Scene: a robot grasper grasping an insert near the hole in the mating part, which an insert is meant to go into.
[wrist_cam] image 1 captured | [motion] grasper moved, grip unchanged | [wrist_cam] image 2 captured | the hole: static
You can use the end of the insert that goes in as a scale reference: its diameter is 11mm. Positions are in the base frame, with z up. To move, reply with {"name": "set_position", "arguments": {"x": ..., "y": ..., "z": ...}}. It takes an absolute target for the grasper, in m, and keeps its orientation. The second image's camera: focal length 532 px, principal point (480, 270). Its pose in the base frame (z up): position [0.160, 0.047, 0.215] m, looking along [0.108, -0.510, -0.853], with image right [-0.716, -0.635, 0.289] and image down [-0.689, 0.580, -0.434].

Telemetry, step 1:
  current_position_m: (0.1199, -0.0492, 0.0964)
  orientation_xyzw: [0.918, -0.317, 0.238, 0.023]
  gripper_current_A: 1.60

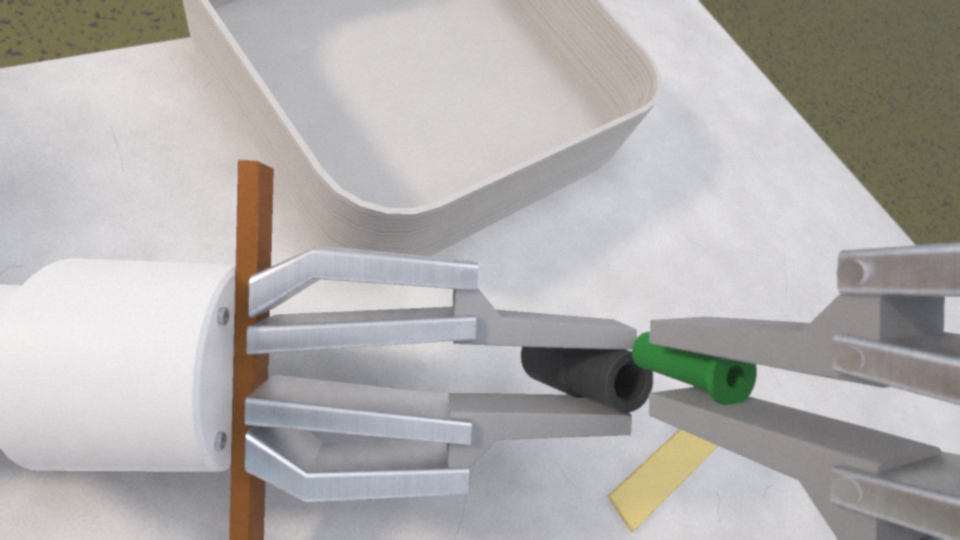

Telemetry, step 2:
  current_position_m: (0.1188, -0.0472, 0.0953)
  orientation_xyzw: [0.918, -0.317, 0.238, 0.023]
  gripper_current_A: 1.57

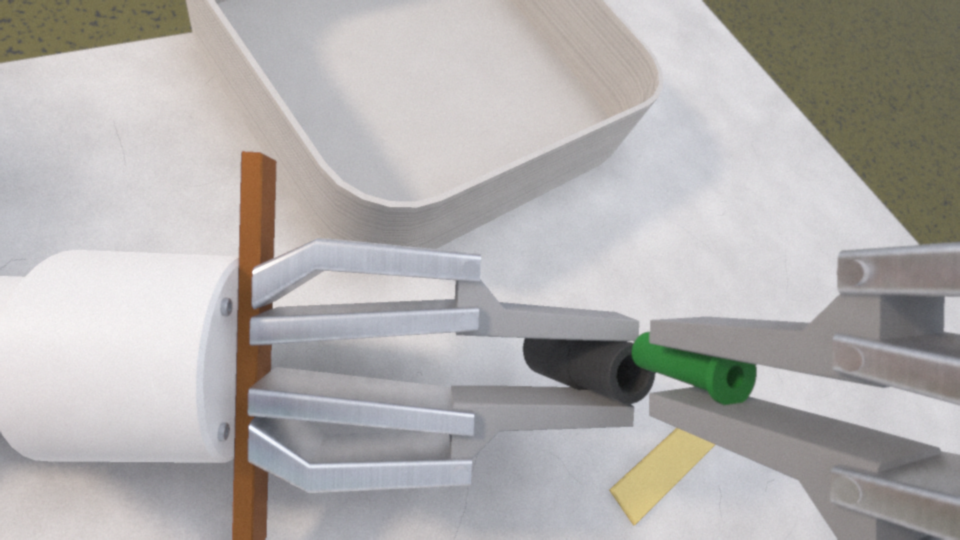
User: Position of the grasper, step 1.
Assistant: (0.1199, -0.0492, 0.0964)
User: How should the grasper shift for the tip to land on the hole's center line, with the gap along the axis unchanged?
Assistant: {"name": "set_position", "arguments": {"x": 0.1168, "y": -0.0396, "z": 0.0925}}
